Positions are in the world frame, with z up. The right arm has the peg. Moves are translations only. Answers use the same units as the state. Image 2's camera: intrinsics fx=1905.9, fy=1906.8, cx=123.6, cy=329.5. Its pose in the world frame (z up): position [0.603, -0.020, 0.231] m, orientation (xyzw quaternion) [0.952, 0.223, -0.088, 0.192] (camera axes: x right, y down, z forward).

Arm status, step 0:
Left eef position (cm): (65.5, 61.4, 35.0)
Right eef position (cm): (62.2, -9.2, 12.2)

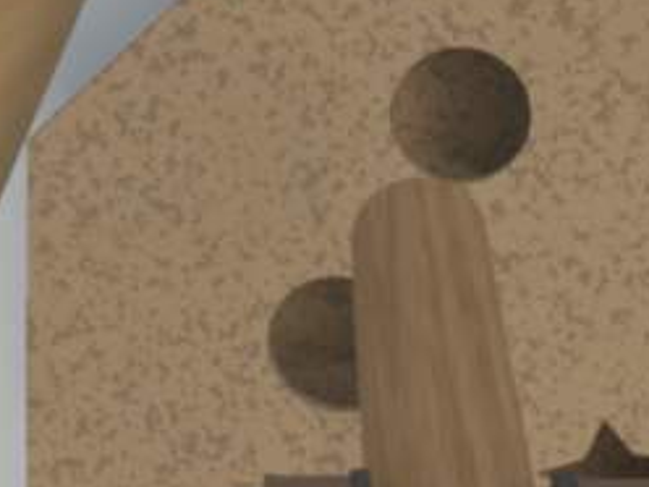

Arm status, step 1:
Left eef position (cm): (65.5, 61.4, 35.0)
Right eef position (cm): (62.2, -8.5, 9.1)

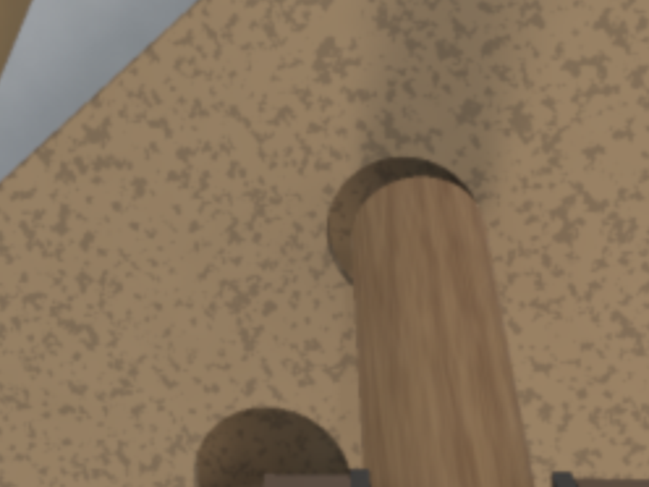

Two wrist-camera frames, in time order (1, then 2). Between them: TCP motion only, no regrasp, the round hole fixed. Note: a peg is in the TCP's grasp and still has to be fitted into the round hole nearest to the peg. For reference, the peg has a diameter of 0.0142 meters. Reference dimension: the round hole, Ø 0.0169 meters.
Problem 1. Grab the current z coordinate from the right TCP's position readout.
9.1 cm

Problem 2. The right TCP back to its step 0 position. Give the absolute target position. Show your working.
Now at (62.2, -8.5, 9.1)
Move by (0.0, -0.7, 3.1)
x: 62.2 + 0.0 = 62.2
y: -8.5 - 0.7 = -9.2
z: 9.1 + 3.1 = 12.2
So: (62.2, -9.2, 12.2)
